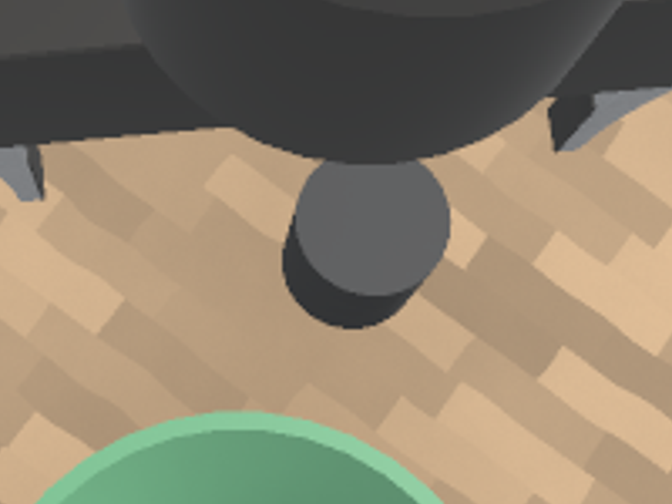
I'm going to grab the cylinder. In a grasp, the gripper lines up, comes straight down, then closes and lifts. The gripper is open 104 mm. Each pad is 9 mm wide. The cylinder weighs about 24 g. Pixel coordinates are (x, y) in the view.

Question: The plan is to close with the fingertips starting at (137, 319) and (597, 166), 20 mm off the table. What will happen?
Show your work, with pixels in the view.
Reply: Way in: clear.
The fingers overlap it by 14 mm from their tips.
Width at the pads: 30 mm
Once gripped, the pads press on it head-on.
Weight: about 24 g
Center of mass: (361, 242), 1 mm horizontally from the middle of where it's gripped
The pads can hold that.
Answer: It's held firmly, and lifts cleanly.
